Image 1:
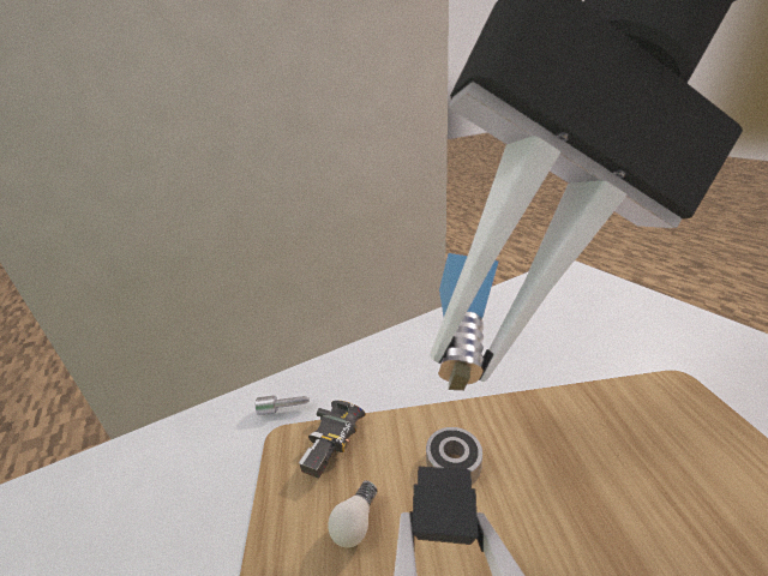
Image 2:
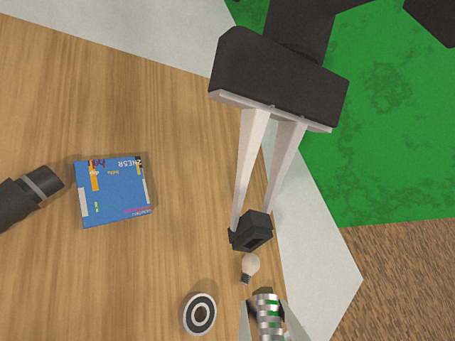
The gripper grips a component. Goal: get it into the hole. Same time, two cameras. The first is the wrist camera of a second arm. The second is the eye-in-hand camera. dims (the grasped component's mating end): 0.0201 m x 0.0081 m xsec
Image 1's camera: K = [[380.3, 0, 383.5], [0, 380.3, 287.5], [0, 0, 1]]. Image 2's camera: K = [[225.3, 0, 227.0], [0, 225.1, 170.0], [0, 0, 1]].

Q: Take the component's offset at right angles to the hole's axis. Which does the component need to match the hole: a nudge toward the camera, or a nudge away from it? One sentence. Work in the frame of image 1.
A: It needs a nudge away from the camera.

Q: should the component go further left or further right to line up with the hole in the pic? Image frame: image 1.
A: further left

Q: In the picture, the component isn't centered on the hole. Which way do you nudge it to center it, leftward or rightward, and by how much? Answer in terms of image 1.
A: Leftward, 7.9 mm

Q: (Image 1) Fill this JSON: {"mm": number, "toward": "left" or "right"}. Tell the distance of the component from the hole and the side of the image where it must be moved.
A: {"mm": 7.9, "toward": "left"}

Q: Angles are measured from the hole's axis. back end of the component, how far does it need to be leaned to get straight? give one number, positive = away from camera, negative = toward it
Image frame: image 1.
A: -2°

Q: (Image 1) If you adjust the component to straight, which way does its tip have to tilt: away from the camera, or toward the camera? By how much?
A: Away from the camera, 2 degrees

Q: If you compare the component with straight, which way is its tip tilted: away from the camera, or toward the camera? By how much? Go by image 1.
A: Toward the camera, 2 degrees

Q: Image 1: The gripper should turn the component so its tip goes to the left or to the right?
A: So the tip goes to the right.
